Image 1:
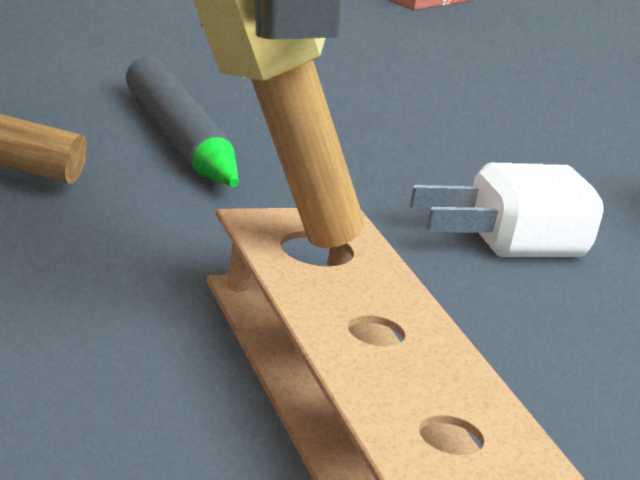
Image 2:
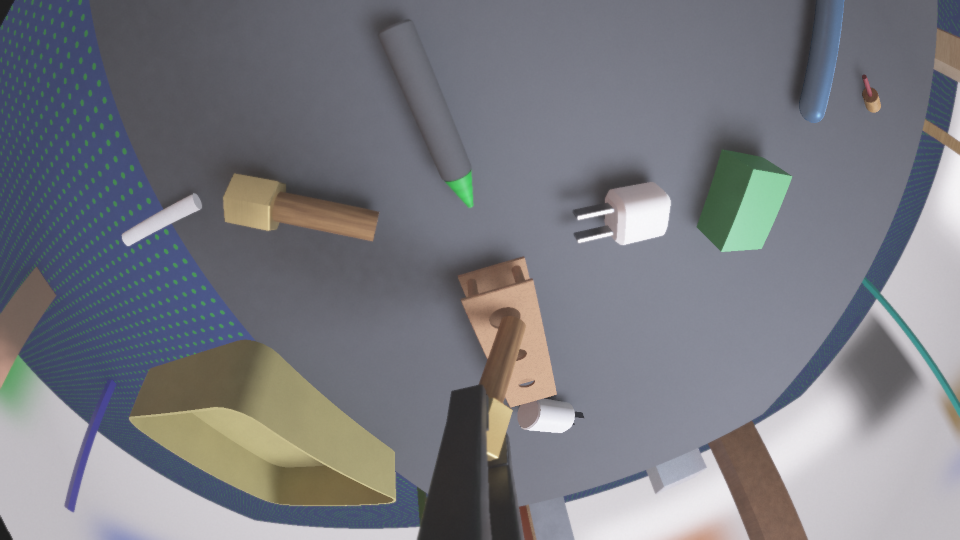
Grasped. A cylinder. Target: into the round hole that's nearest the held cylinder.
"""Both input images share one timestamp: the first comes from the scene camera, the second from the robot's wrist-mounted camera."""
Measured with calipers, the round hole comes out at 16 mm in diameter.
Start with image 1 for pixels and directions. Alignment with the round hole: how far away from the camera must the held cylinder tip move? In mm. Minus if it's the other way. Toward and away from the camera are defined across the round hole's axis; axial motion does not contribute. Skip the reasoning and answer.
-1.1
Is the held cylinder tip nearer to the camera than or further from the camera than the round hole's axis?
further
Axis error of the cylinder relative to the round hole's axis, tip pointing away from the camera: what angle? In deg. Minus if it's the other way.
13
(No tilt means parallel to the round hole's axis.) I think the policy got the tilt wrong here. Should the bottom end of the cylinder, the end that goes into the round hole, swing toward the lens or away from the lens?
toward
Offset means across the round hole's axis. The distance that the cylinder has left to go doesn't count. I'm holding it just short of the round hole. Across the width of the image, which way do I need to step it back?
To the left.
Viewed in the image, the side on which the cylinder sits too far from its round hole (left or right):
Right
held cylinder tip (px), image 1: [335, 229]
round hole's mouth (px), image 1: [317, 248]
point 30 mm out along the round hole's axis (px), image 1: [340, 117]
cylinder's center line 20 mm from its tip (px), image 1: [309, 152]
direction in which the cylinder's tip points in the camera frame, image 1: [0.27, 0.77, 0.57]
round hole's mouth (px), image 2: [505, 318]
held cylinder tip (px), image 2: [513, 324]
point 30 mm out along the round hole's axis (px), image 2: [517, 367]
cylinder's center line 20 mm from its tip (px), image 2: [502, 358]
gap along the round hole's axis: 4.7 mm
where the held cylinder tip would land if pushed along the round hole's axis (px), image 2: [511, 317]
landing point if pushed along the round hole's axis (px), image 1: [332, 248]
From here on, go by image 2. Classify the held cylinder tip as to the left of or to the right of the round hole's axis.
right
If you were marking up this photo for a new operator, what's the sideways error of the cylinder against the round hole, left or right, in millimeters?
Right, 3.3 mm
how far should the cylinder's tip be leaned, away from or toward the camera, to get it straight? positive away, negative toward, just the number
+2°
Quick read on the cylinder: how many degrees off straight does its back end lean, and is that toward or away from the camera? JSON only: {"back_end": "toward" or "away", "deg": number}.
{"back_end": "away", "deg": 2}
